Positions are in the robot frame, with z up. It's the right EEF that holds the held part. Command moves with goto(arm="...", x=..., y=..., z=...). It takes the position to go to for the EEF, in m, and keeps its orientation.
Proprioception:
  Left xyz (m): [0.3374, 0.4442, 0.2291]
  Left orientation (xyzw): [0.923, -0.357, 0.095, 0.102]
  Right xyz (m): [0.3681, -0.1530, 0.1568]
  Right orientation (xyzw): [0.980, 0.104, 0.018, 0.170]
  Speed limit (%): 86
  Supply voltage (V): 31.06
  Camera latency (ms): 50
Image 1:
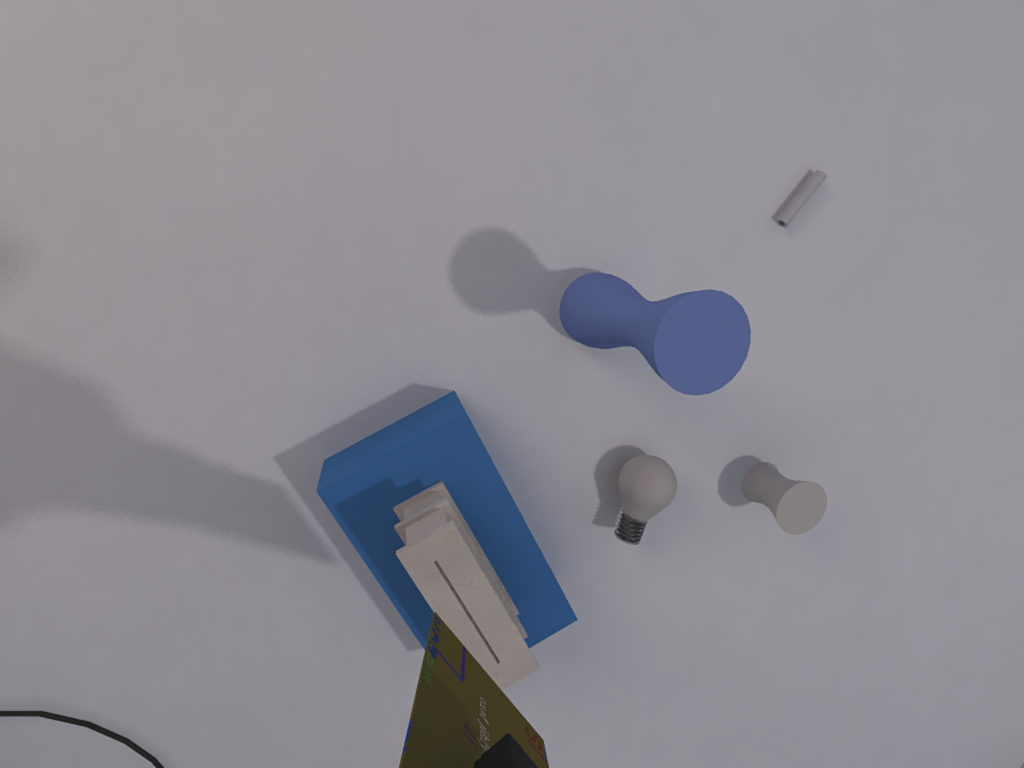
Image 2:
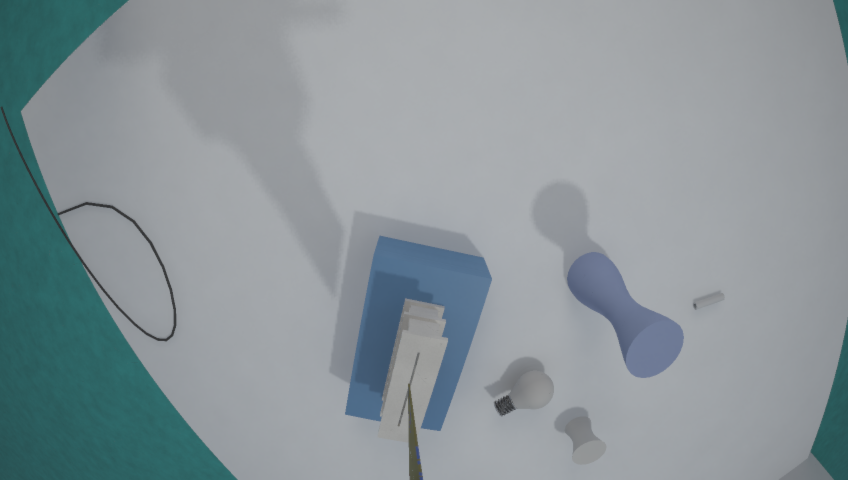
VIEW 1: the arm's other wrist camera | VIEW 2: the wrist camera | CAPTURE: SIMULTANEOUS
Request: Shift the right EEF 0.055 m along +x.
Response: goto(arm="right", x=0.4231, y=-0.1530, z=0.1568)
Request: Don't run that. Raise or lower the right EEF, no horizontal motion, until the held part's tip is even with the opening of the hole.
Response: goto(arm="right", x=0.3681, y=-0.1530, z=0.1241)
